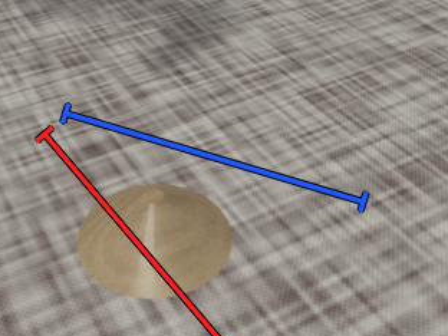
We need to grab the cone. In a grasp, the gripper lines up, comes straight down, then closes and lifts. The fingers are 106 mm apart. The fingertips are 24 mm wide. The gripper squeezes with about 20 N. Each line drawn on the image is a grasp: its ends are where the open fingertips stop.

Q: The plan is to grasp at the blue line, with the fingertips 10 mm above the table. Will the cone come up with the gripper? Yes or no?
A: No
